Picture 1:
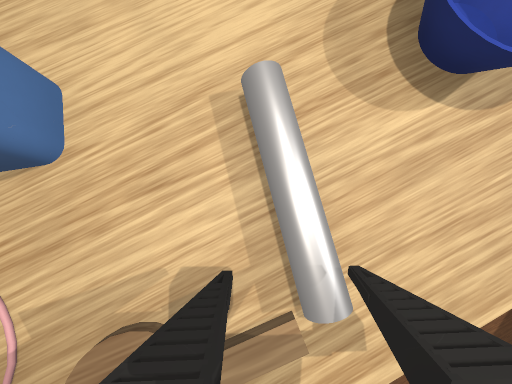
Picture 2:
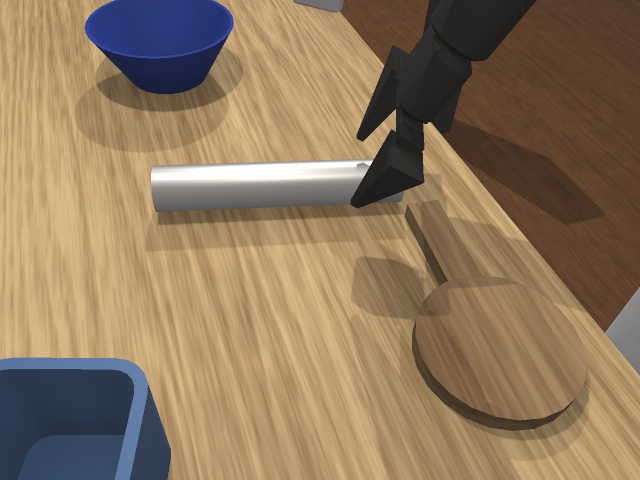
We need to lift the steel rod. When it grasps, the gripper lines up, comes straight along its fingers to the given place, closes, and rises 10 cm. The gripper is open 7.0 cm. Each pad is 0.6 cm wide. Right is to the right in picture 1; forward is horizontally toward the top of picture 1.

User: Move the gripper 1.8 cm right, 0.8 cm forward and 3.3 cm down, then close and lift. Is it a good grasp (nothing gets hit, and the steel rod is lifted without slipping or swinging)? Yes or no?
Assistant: No
